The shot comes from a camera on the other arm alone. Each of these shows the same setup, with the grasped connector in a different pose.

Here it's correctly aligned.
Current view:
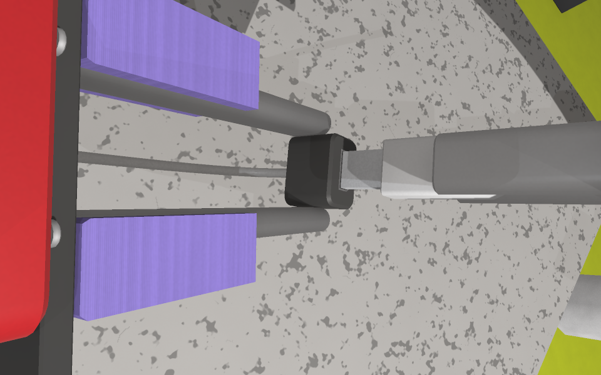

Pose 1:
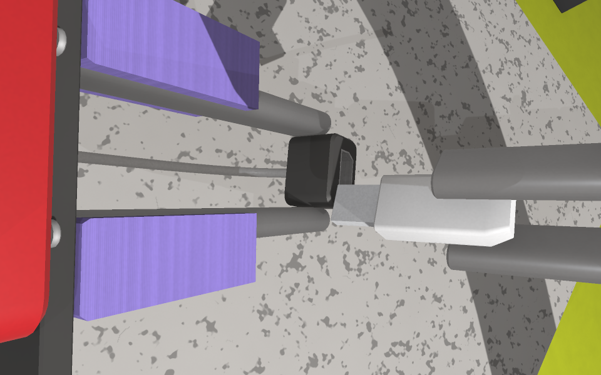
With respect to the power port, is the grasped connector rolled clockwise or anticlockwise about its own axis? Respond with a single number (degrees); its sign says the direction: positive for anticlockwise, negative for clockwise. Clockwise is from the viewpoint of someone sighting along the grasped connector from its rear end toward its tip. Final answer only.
-15
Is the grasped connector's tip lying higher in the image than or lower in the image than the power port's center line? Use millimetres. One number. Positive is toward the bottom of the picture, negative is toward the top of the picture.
12.6
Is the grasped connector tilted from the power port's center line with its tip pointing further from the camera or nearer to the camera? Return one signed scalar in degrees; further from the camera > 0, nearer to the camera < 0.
-3
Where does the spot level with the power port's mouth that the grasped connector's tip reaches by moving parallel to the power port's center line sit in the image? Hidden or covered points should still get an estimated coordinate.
(335, 206)

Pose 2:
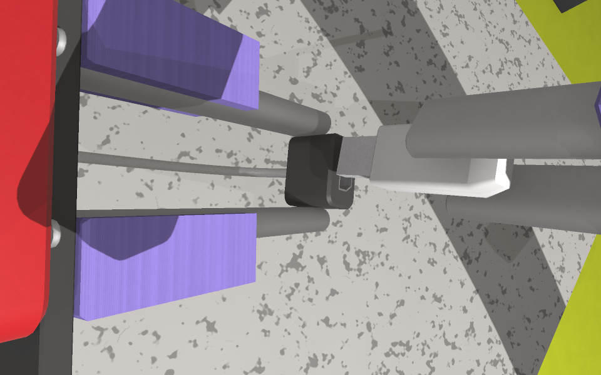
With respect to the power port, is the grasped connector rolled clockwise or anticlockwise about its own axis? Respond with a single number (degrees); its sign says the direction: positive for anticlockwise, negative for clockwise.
-3
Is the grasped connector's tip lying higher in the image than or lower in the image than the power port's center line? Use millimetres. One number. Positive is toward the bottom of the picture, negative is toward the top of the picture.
-4.7
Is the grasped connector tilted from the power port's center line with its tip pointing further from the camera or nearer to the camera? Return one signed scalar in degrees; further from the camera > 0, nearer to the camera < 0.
13
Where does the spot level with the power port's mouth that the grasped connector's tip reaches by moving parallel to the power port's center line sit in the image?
(336, 158)

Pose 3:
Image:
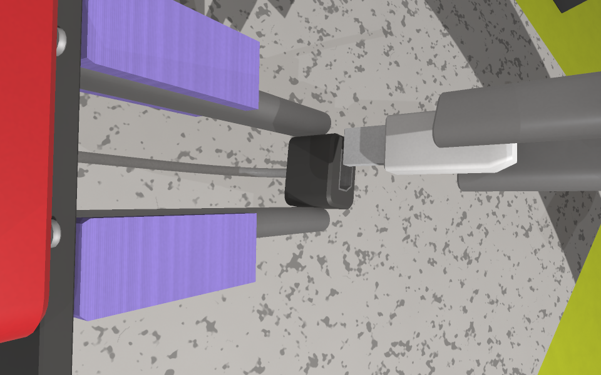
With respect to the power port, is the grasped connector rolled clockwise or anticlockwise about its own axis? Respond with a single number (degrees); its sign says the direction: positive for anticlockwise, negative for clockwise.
2
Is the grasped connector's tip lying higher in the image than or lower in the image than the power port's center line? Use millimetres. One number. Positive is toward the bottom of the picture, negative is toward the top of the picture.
-8.4
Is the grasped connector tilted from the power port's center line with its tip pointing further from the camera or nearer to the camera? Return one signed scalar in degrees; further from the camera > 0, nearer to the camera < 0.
-2
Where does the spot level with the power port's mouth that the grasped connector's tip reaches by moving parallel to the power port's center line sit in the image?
(347, 148)

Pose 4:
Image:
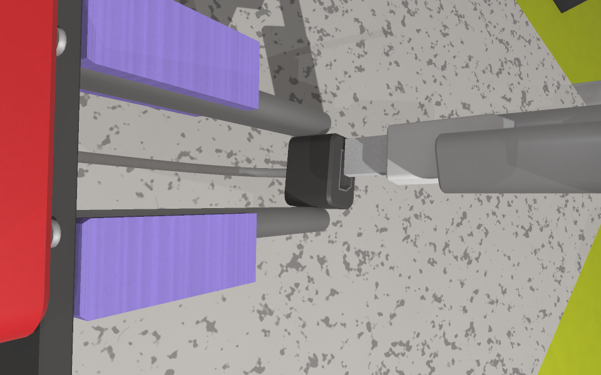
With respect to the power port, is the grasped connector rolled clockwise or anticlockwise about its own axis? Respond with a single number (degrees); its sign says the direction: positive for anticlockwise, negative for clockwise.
-1
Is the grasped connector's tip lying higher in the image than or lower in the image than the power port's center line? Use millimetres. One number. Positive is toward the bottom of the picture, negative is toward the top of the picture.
-4.5
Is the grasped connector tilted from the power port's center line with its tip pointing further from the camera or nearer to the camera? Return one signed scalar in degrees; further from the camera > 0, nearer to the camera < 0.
-5
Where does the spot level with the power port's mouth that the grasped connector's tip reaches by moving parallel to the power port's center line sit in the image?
(347, 159)

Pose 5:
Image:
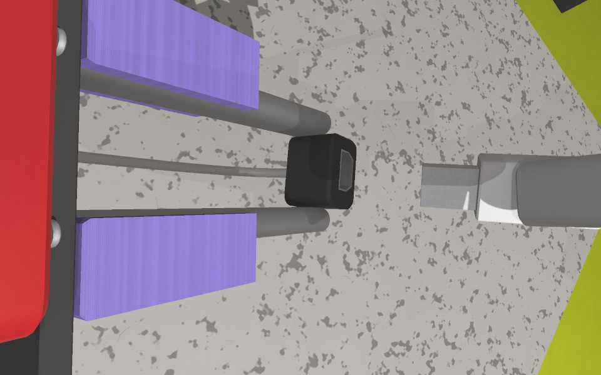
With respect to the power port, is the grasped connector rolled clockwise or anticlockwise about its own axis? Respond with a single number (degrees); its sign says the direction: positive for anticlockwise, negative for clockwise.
26
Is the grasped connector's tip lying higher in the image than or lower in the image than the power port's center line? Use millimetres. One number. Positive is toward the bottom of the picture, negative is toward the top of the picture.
4.8
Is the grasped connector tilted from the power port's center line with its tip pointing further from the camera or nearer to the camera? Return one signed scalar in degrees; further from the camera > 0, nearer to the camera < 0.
-20
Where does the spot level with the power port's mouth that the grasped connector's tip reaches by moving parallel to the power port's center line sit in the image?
(342, 184)

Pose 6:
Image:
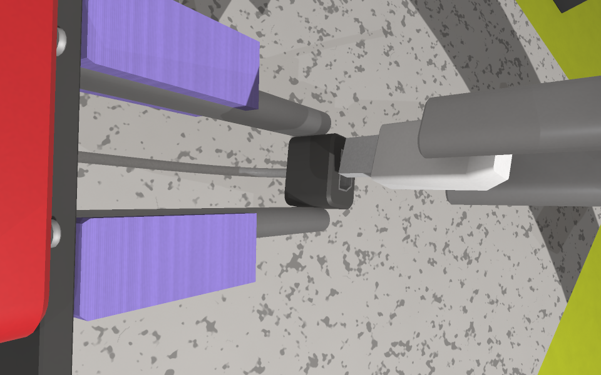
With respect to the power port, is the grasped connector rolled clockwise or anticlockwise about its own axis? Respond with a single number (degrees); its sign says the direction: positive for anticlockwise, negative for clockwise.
-8
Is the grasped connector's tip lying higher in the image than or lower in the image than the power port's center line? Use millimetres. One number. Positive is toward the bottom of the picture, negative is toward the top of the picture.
-4.4
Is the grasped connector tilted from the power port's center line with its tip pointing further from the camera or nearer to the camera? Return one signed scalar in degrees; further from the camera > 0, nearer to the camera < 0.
13
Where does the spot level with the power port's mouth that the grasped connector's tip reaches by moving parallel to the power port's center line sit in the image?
(341, 159)

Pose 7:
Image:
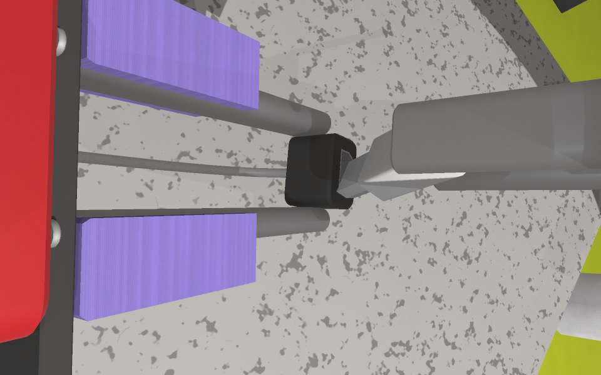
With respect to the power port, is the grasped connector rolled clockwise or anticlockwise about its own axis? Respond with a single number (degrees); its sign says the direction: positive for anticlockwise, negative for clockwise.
-27
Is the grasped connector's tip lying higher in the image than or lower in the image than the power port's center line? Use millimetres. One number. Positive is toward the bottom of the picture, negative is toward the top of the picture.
4.0
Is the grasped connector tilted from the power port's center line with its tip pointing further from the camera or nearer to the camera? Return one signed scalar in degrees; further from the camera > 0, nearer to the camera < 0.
24
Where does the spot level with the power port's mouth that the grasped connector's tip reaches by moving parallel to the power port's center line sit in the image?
(345, 182)
